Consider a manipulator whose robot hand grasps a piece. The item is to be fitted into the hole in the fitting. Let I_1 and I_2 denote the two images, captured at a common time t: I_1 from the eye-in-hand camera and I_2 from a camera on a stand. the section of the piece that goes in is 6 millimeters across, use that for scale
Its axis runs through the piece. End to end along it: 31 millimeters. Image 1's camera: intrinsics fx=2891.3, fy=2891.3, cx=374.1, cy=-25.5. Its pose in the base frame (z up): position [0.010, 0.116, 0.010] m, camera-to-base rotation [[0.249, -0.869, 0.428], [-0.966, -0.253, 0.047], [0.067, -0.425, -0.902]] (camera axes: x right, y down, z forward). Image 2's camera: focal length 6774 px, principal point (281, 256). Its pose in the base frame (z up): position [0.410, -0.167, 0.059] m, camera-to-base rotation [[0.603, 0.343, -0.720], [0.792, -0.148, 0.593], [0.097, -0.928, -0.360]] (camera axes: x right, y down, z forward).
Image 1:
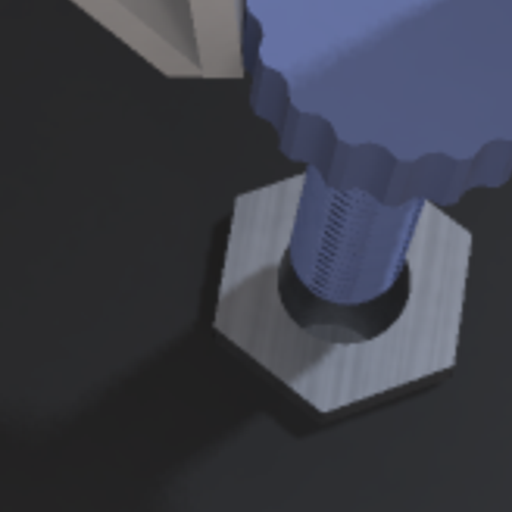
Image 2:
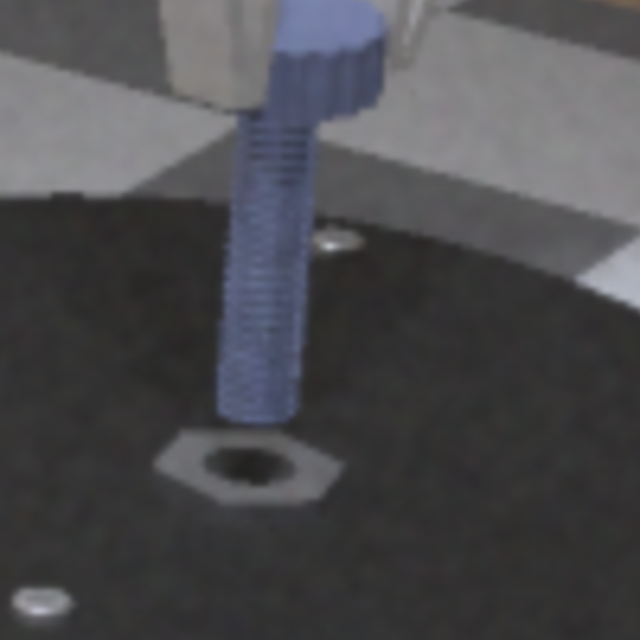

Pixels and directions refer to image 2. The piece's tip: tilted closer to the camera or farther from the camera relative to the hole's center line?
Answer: Farther
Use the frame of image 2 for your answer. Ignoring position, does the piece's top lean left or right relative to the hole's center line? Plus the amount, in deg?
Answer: Left, 1°
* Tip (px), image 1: (346, 251)
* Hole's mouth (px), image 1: (344, 280)
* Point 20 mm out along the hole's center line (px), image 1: (369, 136)
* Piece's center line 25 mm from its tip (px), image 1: (405, 53)
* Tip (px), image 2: (256, 409)
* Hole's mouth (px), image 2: (249, 465)
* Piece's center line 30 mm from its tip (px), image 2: (286, 24)
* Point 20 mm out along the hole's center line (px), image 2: (275, 209)
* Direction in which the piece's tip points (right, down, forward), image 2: [-0.07, 0.92, 0.39]
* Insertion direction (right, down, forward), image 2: [-0.10, 0.93, 0.36]
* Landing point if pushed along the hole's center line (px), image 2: (250, 465)
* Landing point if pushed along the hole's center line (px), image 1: (341, 280)
